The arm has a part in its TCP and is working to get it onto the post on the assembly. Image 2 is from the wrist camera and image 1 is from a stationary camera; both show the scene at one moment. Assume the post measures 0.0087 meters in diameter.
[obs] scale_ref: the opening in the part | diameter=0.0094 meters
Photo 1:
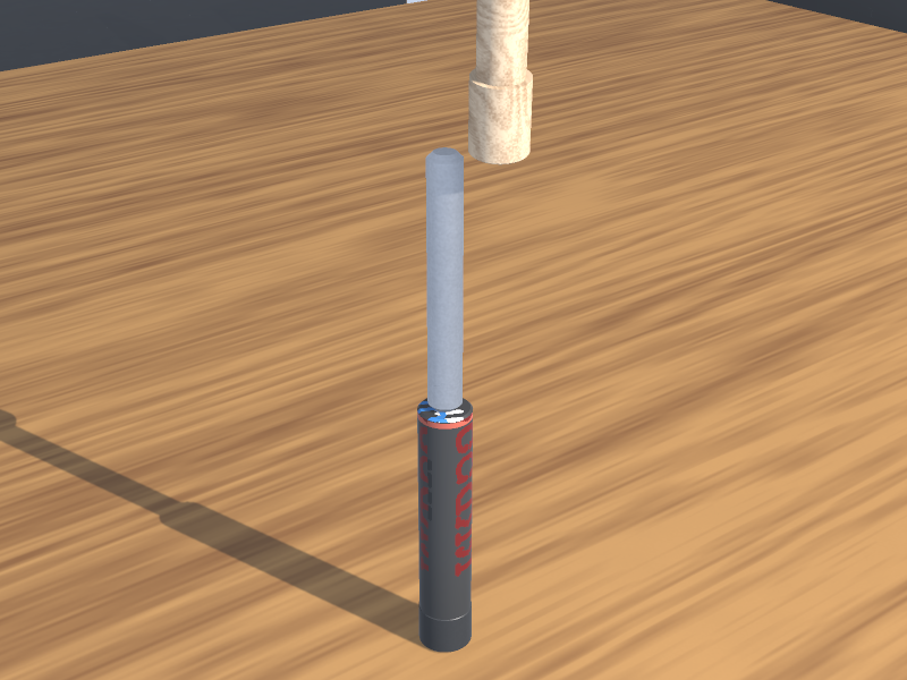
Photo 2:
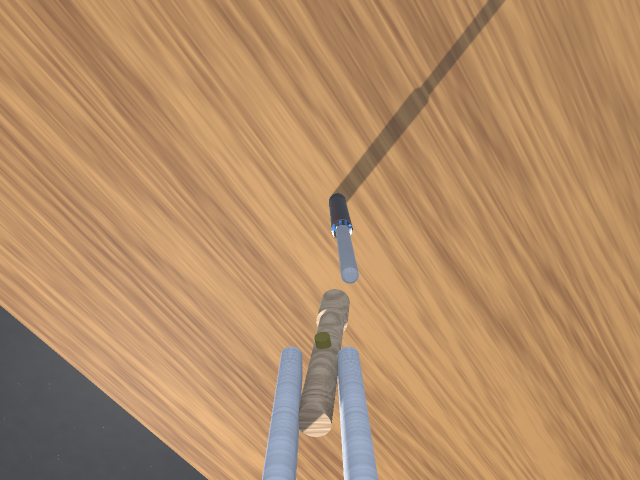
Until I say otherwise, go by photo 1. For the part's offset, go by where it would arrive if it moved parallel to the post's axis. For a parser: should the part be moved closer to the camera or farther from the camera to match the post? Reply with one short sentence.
It should be moved farther from the camera.

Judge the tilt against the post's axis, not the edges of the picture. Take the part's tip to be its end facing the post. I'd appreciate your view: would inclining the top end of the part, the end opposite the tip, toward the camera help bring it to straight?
No

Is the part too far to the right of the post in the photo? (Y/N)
Y

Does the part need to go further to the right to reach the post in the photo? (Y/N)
N
